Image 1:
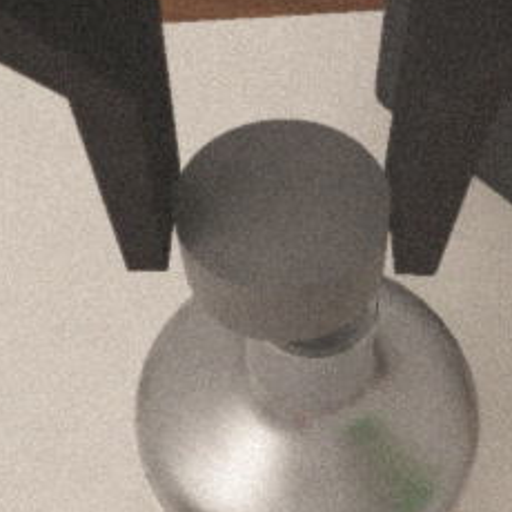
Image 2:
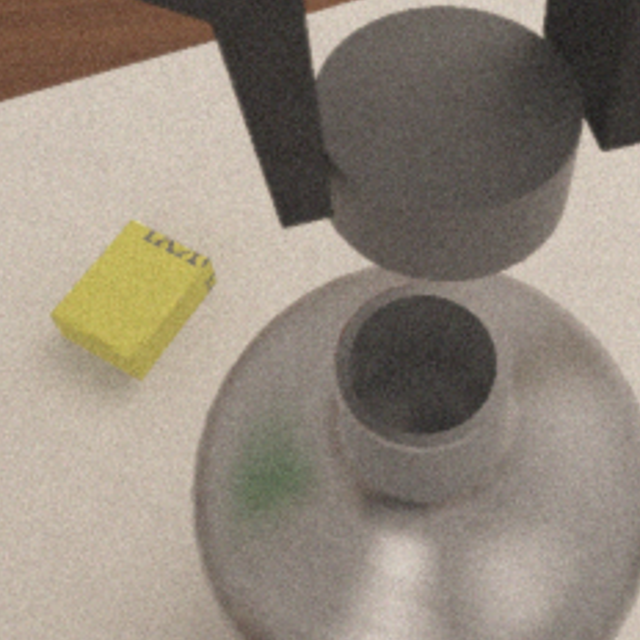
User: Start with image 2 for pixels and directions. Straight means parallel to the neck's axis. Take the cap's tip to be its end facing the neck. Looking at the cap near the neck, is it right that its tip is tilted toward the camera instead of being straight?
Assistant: Yes
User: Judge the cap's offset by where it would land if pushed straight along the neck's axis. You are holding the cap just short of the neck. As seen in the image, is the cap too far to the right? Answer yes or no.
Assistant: Yes
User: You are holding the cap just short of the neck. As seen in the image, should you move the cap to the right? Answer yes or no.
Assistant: No
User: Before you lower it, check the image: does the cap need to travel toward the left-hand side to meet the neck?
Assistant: Yes
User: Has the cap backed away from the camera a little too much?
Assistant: Yes
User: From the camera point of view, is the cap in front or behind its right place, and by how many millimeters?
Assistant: Behind, 10 mm
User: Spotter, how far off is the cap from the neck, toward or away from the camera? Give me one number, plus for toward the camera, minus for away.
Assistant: -10 mm
